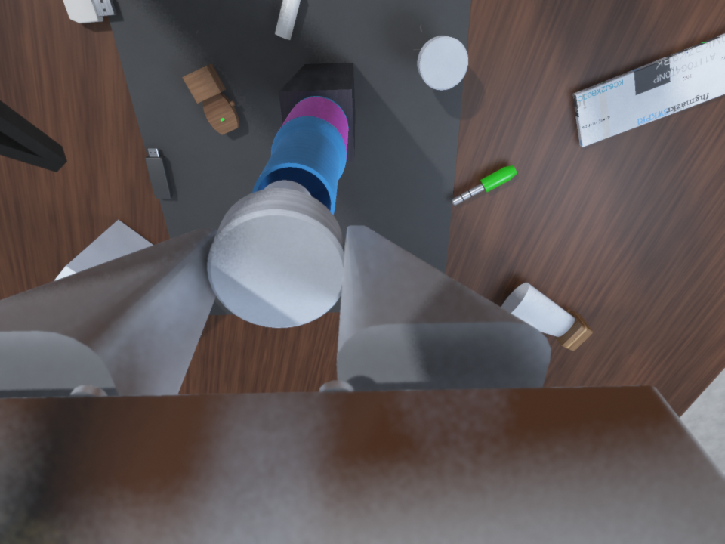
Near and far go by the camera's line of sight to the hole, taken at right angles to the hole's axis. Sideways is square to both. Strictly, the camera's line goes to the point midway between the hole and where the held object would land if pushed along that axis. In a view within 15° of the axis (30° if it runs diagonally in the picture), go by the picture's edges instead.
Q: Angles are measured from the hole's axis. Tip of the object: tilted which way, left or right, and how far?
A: 5° to the left
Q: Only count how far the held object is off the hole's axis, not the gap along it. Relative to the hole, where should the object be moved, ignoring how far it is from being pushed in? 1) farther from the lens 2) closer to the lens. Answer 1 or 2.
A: 2
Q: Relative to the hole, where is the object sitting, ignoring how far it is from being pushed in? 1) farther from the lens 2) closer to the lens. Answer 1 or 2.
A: 1
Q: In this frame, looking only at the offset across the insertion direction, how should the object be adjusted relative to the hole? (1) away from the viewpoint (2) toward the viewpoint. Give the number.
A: 2
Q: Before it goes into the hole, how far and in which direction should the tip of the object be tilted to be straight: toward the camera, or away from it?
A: 2° toward the camera
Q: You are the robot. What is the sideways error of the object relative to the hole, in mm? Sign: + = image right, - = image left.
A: -1.9 mm
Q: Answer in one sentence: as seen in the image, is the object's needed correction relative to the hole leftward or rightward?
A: Its needed correction is rightward.
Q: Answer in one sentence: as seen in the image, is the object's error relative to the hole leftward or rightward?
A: Its error is leftward.
